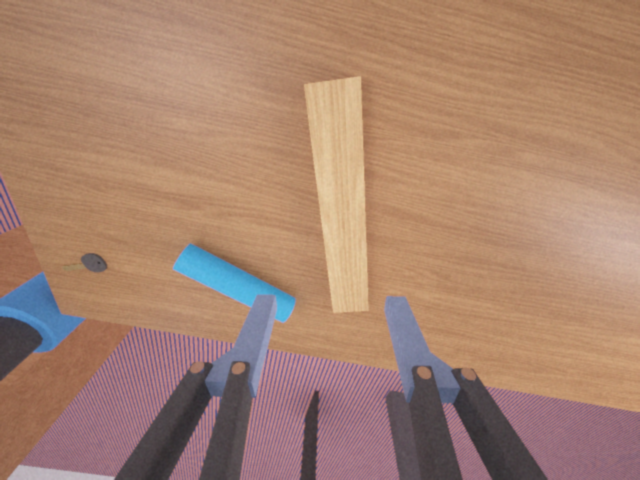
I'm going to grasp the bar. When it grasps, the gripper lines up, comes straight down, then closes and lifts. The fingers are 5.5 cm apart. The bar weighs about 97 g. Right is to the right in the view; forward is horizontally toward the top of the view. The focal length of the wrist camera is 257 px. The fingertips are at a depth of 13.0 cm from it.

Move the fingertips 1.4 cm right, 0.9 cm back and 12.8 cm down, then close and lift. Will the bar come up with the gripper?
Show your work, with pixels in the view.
Open fingertips: (315, 213) and (373, 213)
Their height above the table: 1.1 cm
Way in: clear.
The fingers overlap it by 0.6 cm from their tips.
Width at the pads: 4.1 cm
Once gripped, the pads press on it about 5° from head-on.
Weight: about 97 g
Center of mass: (343, 219), 0.8 cm horizontally from the middle of where it's gripped
The pads can hold that.
Answer: Yes
